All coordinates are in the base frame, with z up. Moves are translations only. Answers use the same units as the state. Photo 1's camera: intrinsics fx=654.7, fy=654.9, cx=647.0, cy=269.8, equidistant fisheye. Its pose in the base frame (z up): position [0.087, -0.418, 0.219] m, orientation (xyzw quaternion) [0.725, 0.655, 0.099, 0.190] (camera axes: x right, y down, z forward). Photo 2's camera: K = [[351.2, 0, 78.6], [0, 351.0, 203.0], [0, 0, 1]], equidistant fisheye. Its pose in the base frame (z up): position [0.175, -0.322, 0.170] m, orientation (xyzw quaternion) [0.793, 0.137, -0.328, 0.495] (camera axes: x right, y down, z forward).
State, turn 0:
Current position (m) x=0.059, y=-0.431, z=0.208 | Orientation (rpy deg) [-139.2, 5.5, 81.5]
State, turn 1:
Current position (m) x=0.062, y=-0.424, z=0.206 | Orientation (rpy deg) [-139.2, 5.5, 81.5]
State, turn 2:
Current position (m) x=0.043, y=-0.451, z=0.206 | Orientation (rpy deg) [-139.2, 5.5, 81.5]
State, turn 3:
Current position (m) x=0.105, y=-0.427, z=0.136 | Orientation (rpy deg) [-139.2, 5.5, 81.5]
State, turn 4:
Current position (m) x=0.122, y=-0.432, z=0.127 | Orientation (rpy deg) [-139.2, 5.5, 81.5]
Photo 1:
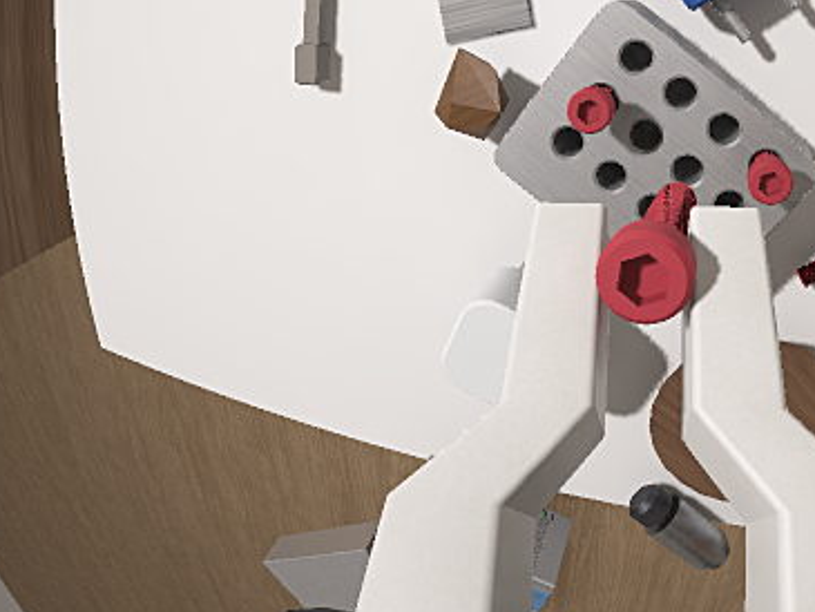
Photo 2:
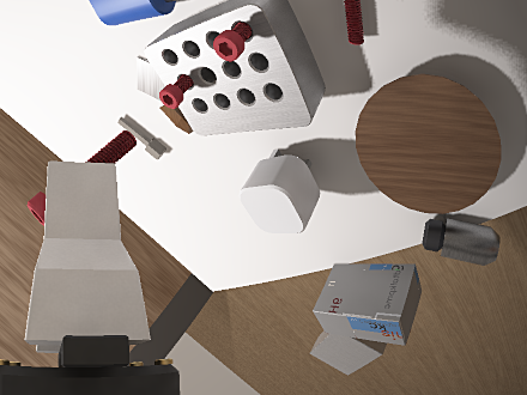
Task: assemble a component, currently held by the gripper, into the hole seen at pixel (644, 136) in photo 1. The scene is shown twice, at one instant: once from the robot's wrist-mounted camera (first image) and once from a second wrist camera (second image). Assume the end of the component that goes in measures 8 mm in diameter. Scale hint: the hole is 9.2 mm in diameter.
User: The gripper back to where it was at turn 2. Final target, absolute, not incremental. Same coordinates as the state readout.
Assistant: x=0.043, y=-0.451, z=0.206
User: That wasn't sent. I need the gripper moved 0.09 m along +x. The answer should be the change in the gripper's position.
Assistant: x=0.090, y=0.000, z=0.000
